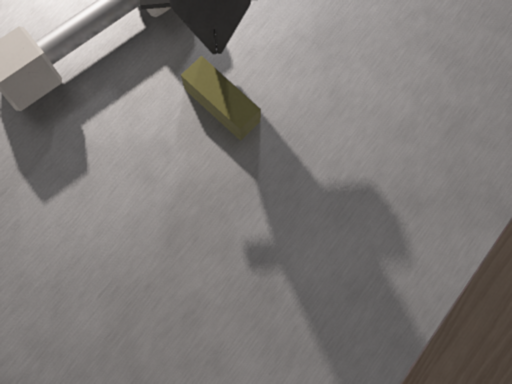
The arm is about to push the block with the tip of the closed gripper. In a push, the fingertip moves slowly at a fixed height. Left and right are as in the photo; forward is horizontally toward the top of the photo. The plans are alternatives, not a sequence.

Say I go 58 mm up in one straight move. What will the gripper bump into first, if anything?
Nothing

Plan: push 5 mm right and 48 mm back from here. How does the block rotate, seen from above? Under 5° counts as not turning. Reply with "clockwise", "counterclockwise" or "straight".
counterclockwise

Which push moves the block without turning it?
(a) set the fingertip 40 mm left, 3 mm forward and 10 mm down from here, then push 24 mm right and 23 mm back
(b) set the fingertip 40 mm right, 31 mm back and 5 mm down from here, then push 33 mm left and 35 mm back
(a)

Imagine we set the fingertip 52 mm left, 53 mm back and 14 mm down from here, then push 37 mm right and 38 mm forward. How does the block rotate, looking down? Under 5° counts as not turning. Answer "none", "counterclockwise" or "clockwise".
clockwise

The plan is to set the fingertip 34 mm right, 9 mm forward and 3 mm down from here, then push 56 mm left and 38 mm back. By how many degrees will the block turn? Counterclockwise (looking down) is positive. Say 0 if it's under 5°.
35

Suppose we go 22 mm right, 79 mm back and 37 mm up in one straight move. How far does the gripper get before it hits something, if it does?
All the way

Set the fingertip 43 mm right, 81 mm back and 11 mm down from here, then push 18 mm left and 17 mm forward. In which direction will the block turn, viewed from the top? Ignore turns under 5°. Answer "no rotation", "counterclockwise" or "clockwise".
no rotation

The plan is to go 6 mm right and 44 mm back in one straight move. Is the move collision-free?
No

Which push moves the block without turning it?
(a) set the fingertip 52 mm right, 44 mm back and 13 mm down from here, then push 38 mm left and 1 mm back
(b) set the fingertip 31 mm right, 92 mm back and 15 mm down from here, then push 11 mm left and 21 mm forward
(b)

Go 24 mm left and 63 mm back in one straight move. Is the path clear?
No

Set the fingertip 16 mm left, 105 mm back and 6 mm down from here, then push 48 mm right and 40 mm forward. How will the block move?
It slides, and turns counterclockwise by about 30° (seen from above).

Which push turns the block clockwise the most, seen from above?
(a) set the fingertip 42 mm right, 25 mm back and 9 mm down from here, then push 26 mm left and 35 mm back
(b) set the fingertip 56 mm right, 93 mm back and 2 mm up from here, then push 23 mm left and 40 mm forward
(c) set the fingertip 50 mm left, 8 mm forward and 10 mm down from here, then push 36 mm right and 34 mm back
(a)
